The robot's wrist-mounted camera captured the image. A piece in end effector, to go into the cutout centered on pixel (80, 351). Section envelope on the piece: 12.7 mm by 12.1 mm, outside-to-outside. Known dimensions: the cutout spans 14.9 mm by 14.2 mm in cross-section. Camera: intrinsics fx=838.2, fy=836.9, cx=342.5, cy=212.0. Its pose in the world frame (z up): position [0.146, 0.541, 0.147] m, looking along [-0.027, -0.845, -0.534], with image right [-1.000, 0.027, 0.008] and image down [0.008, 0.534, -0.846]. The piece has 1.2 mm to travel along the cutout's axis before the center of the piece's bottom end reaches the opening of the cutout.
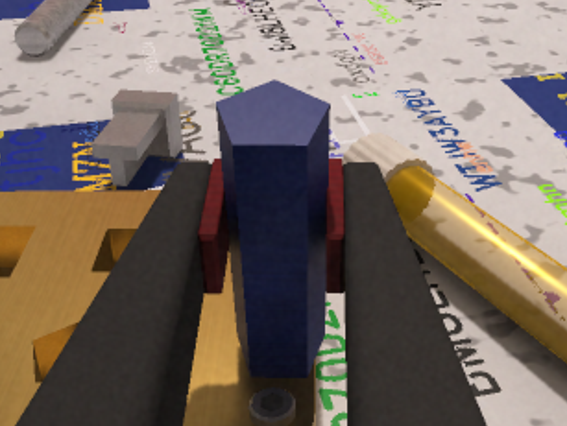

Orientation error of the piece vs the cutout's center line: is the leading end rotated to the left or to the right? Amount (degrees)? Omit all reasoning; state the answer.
1 degree right
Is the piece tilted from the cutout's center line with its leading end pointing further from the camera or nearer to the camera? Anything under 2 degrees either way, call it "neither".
further
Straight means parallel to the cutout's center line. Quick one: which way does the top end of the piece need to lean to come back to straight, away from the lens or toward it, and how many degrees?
Away from the lens, 11°
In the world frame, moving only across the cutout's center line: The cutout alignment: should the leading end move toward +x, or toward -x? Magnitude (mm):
29 mm +x
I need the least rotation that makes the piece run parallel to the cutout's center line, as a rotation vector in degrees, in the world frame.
[11, 1, 0]
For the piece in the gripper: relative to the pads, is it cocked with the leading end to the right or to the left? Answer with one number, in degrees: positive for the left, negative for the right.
1
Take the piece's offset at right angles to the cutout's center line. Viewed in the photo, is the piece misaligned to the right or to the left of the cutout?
Right
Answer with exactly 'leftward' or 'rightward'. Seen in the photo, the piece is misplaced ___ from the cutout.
rightward
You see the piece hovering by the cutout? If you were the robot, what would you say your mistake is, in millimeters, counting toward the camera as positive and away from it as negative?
+7 mm
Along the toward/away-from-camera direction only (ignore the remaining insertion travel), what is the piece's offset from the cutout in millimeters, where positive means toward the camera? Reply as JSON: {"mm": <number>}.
{"mm": 7}
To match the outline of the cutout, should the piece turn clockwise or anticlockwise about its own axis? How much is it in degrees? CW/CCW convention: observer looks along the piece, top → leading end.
1 degree anticlockwise
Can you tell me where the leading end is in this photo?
[280, 346]
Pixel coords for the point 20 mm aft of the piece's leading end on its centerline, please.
[277, 248]
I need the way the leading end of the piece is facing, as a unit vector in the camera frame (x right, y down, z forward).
[-0.03, 0.73, 0.68]
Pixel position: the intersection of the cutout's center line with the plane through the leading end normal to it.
[78, 344]
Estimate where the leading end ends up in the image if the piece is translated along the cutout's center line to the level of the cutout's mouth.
[280, 352]
